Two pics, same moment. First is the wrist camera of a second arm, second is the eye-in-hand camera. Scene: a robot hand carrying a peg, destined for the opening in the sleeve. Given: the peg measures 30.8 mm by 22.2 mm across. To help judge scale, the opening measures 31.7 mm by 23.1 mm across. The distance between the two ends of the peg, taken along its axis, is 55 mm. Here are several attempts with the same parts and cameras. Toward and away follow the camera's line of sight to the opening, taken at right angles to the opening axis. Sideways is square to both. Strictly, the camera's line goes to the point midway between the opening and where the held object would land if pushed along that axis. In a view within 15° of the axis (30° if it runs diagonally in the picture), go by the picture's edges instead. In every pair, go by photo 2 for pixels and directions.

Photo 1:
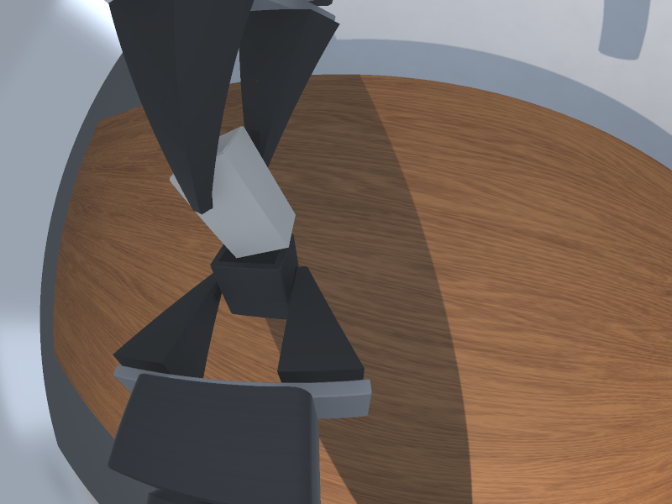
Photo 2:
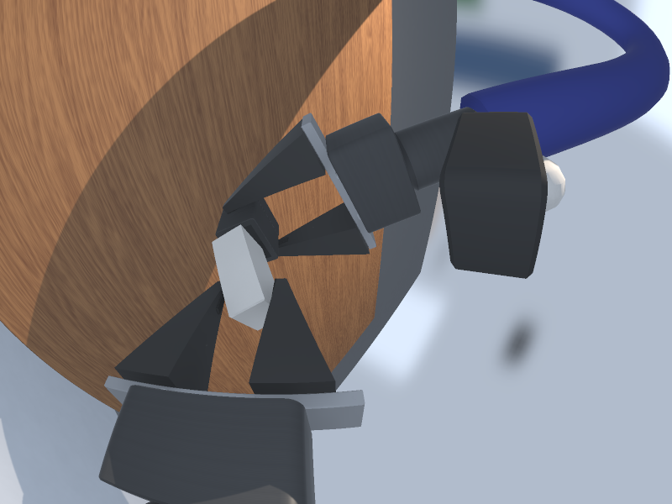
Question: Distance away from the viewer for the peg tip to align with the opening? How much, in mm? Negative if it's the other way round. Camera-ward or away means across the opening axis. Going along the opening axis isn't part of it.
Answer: +6.4
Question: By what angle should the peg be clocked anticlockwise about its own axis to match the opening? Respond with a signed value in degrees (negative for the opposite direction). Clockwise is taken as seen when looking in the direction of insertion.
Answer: -1
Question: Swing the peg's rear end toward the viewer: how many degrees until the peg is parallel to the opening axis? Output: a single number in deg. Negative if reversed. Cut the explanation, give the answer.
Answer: +4
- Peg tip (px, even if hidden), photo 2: (237, 244)

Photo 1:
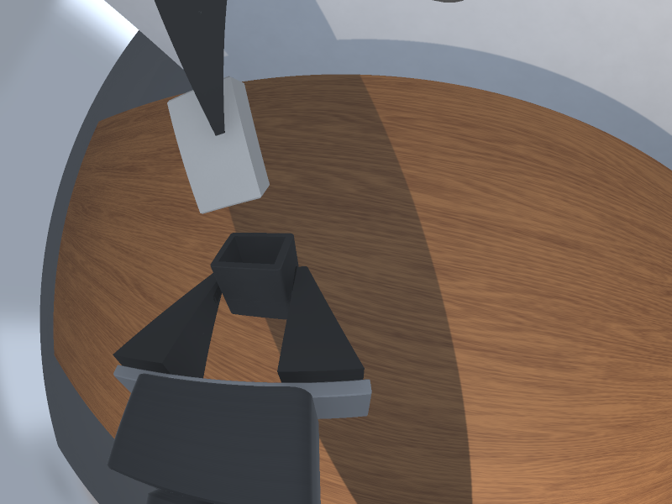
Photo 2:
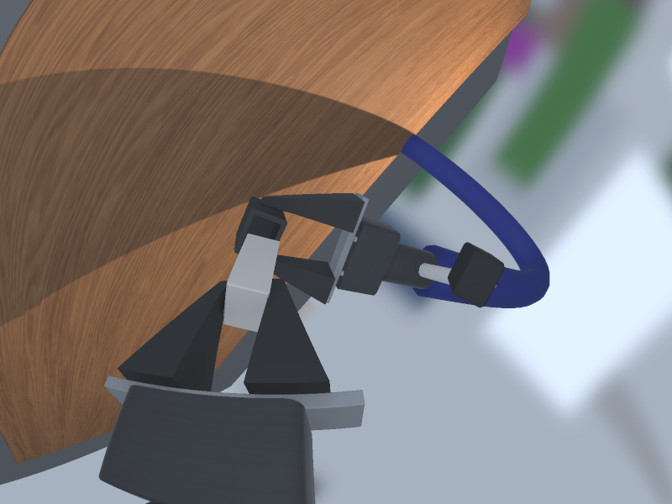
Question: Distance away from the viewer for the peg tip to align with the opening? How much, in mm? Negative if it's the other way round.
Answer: -1.6
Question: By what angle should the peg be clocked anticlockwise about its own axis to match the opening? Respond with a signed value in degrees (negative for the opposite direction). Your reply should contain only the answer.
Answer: -11
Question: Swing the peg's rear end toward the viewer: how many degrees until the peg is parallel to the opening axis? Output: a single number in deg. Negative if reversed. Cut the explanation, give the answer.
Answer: +5
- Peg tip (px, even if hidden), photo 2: (259, 255)

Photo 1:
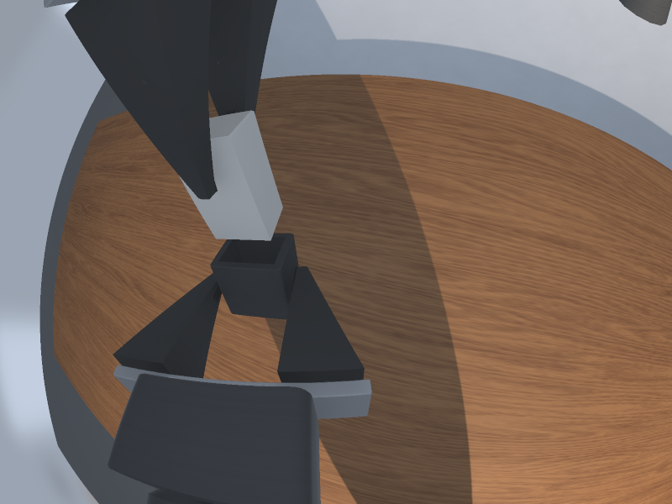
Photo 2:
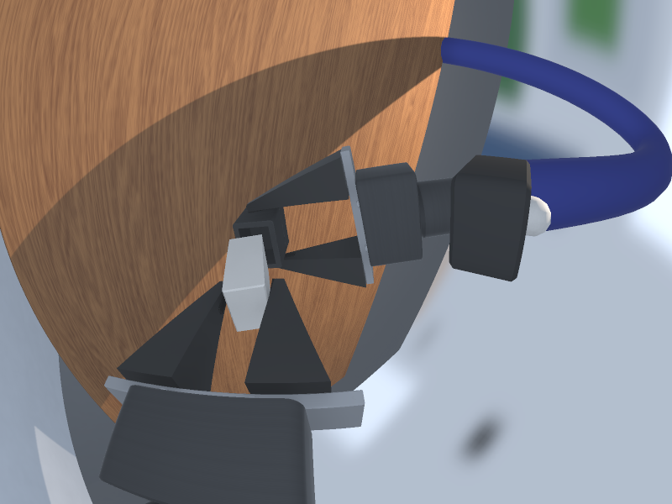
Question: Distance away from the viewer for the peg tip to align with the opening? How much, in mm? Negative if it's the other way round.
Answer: +0.3
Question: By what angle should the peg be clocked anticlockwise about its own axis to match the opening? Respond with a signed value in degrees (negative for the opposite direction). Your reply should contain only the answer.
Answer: +3
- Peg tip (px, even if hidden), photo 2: (249, 255)

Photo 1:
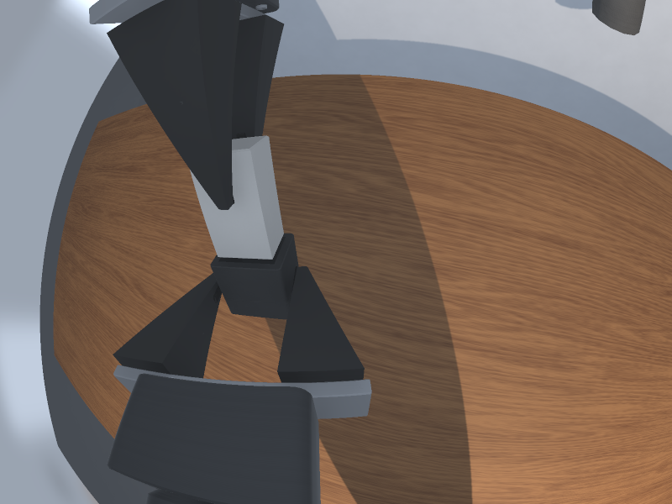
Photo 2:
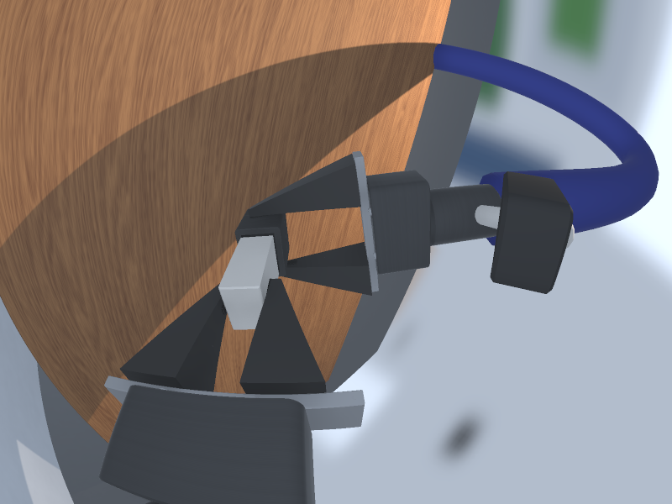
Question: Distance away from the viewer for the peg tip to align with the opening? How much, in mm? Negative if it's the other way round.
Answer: 0.0
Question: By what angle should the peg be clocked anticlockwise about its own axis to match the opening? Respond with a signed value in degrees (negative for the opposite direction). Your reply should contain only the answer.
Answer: 0
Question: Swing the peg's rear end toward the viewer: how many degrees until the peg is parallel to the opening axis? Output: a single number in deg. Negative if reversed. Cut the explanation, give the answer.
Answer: 0
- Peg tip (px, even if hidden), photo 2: (260, 255)
